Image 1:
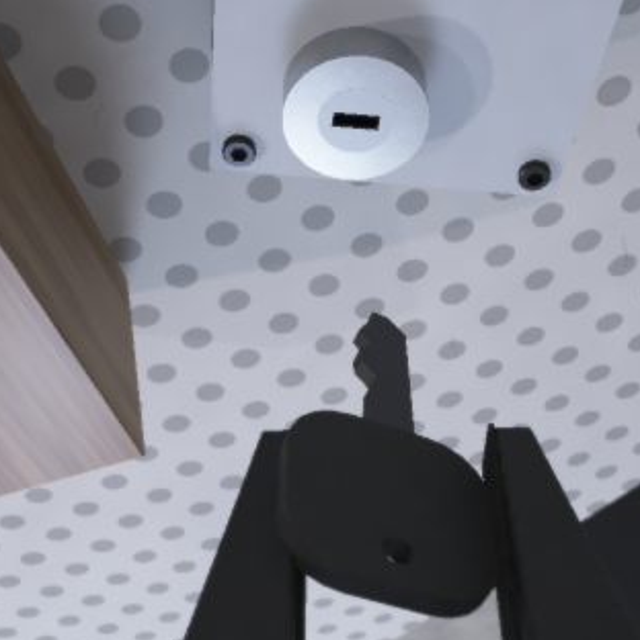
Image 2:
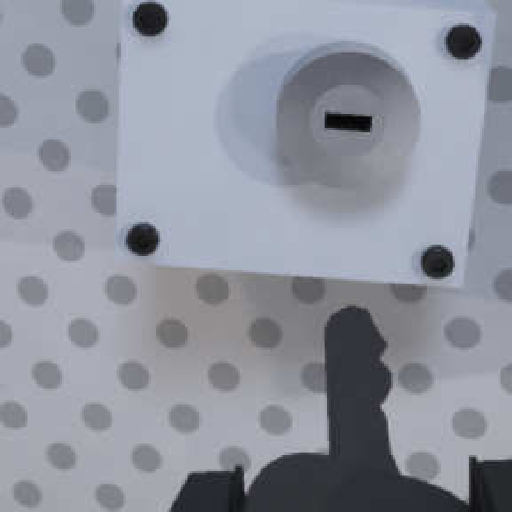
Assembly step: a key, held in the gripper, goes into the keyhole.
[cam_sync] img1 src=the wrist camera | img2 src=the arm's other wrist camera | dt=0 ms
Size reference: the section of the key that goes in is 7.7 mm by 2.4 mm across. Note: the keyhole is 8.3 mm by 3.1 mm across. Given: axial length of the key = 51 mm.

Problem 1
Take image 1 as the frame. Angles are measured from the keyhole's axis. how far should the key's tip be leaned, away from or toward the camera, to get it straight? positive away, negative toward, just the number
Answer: -12°

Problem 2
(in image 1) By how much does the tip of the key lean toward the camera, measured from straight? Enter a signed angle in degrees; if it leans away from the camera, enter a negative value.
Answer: -12°

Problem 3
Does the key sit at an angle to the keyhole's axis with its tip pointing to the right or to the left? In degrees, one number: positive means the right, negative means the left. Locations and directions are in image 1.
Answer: 0

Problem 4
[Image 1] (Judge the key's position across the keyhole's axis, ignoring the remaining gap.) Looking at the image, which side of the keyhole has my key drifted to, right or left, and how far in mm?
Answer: Right, 1 mm

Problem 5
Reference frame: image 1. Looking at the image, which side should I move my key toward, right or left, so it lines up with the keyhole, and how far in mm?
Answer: Left, 1 mm

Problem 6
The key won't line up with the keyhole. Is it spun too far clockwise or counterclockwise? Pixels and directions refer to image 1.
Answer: It's spun 16° too far clockwise.

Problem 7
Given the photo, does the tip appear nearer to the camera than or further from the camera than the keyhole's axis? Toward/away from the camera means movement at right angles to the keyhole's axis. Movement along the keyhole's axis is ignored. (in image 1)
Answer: Nearer

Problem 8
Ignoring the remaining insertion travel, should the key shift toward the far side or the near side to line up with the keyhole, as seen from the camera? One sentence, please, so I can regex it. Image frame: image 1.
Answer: It should shift toward the far side.

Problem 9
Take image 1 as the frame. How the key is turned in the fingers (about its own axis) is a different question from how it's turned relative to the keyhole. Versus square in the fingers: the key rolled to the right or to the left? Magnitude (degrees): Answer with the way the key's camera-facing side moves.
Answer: 23 degrees right

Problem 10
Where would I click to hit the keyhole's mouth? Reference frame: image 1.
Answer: (355, 121)

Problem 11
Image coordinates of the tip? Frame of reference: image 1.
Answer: (376, 320)

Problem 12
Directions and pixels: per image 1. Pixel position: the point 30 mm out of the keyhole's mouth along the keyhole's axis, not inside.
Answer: (362, 238)

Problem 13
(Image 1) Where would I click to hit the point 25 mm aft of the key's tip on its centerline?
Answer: (383, 435)

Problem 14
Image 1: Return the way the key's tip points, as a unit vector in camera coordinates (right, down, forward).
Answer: [-0.02, -0.68, 0.73]

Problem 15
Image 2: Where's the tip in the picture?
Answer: (355, 314)

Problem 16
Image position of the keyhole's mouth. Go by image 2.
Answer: (348, 122)

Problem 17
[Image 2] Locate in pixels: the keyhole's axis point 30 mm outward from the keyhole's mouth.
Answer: (354, 183)

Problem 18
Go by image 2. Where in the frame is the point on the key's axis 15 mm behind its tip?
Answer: (363, 405)

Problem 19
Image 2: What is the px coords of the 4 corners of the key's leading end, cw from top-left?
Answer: (350, 304), (367, 309), (360, 323), (343, 318)

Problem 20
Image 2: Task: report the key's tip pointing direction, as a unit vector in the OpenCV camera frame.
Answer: [0.01, -0.44, 0.90]

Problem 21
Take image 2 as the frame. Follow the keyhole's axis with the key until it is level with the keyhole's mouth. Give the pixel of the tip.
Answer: (343, 162)

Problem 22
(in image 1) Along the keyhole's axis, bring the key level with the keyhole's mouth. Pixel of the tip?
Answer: (362, 83)

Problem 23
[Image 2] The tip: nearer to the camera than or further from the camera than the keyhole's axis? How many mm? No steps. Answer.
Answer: 7 mm further

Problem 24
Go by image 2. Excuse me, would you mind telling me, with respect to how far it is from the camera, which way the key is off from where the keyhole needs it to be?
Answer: Too far from the camera
